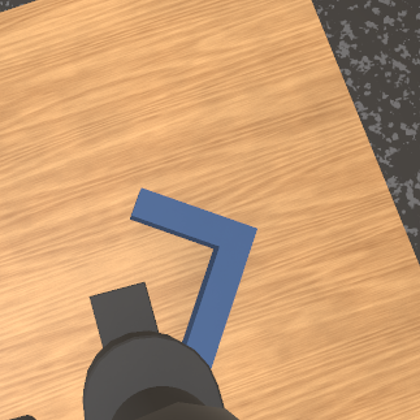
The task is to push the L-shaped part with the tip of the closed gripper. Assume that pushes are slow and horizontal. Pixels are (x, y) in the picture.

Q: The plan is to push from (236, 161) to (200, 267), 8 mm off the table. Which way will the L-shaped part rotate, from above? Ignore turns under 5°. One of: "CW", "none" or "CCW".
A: none
